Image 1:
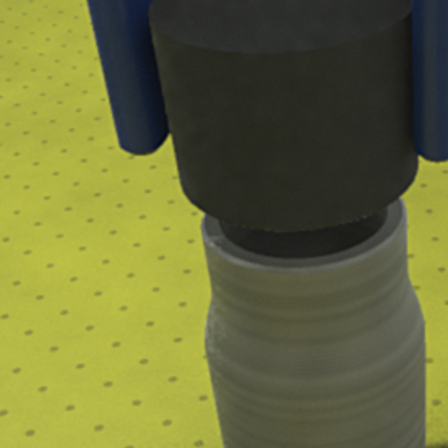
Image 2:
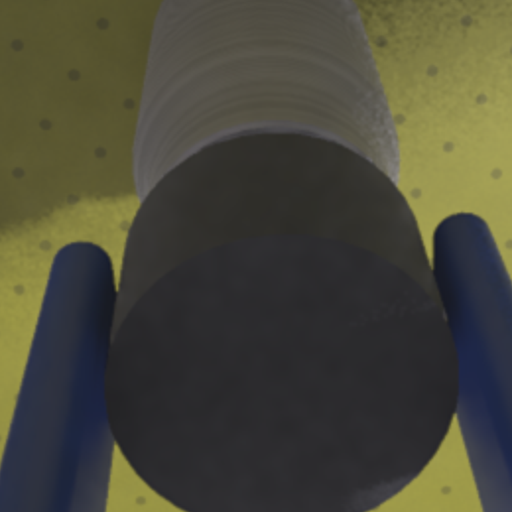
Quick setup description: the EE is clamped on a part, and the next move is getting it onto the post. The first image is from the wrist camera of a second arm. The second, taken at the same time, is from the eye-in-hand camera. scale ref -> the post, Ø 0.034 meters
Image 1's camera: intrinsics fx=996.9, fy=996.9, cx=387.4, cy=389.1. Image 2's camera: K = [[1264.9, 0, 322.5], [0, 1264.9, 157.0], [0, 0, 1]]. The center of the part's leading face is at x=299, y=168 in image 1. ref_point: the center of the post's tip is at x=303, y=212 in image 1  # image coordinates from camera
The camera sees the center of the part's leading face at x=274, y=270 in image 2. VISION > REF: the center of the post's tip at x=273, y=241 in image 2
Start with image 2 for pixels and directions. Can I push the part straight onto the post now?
Yes. It's lined up and straight, so guide it straight on.
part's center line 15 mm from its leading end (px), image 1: x=291, y=78
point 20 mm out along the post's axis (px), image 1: x=292, y=96
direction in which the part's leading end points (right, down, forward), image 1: [0.03, 0.76, 0.65]
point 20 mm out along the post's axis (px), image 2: x=278, y=321
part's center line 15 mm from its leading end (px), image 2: x=279, y=334
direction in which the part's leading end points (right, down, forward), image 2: [-0.07, -0.41, 0.91]
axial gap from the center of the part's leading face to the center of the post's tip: 8 mm
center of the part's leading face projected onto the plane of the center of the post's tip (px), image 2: x=272, y=241
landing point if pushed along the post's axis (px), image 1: x=304, y=212
